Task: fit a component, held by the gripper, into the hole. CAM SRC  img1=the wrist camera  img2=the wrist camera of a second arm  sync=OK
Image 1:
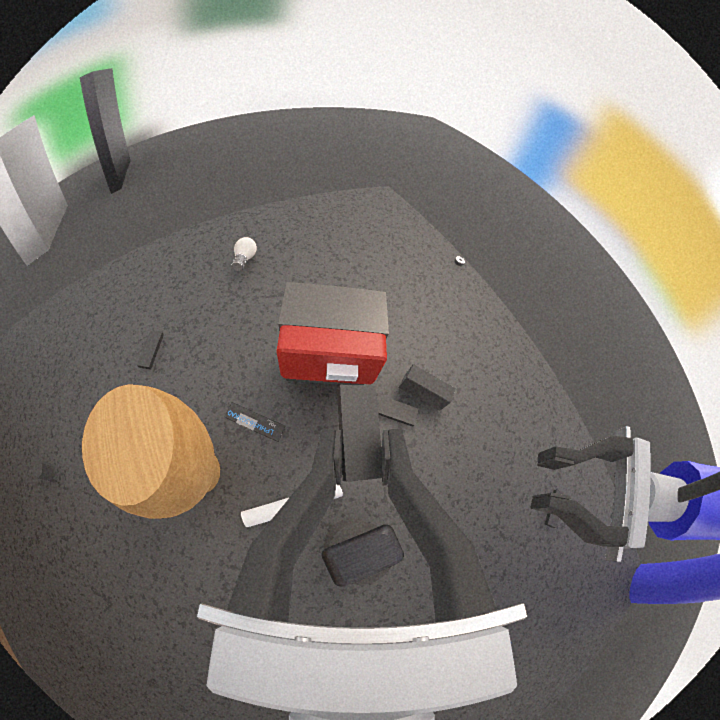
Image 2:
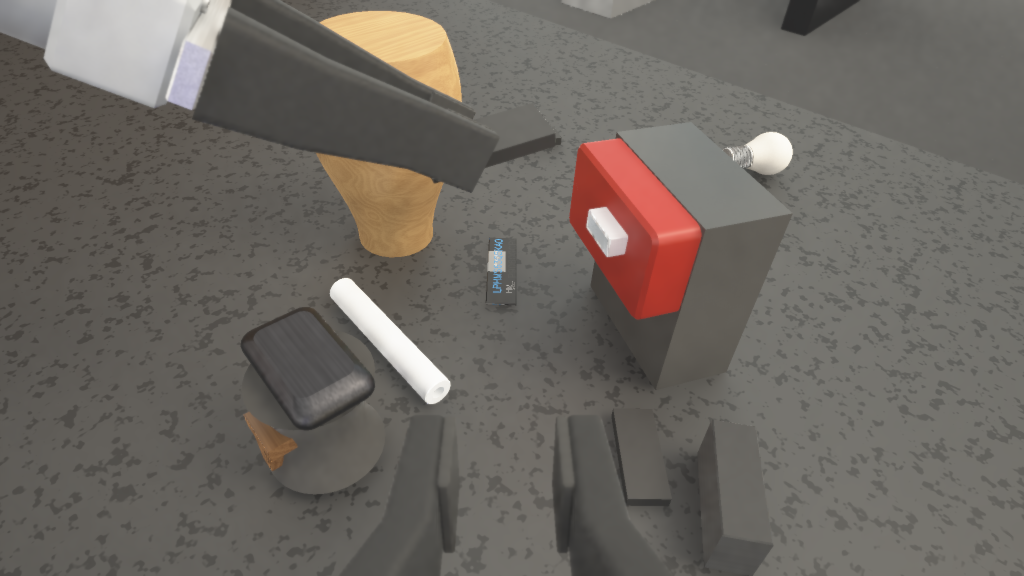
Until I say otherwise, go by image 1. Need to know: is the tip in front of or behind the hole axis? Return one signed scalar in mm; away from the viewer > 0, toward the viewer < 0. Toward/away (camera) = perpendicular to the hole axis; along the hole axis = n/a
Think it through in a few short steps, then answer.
Image 1: tip at (356, 386), hole at (341, 377)
Image 2: tip at (544, 124), hole at (597, 233)
Let g be the gap along the axis, d the offset away from image 1's camera, and s the offset to the right in image 1
s ≈ 8.9 mm
In image 1 it looks 4.2 mm out along the axis: 0.91 g + 0.41 d - 0.01 s = 4.2
In image 2 it looks -42.7 mm across the axis (down is positive): 0.84 d + 0.55 s = -42.7
Solving: g = 30.2 mm, d = -56.7 mm
Answer: -56.7
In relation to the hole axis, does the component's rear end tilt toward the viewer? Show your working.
If it were straight, the component would be seen about 67° from end-on
It's seen about 75° from end-on
Its rear end leans 75 - 67 = 8° away from the viewer, so its tip points toward the viewer
Answer: no
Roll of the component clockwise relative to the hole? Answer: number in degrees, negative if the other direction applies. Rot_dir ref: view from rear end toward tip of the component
9
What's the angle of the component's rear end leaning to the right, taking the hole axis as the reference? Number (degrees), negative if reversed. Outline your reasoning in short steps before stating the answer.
Tip at (356, 386)
30 mm back along its center line: (360, 445)
If it were straight, that would be at (356, 445)
The difference has a component of 4.8 px to the right
At about 2.09 px/mm, that's 4.8 / 2.09 = 2.3 mm
Its rear end leans asin(2.3 / 30) = 4° that way, so its tip points to the left
Answer: 4
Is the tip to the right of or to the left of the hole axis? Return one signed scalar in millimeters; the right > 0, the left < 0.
8.9
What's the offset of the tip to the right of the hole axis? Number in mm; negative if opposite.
8.9
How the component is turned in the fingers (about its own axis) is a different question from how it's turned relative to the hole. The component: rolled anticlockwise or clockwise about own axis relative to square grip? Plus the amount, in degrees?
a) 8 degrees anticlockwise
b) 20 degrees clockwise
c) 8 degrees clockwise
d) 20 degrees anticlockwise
b
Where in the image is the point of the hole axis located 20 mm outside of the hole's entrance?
(341, 403)
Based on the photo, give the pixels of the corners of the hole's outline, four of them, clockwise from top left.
(328, 374), (355, 376), (354, 380), (328, 378)
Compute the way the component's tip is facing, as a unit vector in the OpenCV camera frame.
[-0.08, -0.95, 0.32]
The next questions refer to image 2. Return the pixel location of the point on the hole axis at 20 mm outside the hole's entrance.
(555, 240)
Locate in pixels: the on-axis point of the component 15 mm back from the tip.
(506, 135)
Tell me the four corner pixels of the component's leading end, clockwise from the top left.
(533, 102), (556, 132), (555, 146), (532, 116)
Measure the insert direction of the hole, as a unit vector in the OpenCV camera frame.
[0.95, -0.18, 0.25]
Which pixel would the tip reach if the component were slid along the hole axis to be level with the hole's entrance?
(619, 114)
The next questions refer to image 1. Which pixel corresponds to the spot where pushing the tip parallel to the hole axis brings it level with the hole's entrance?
(356, 335)
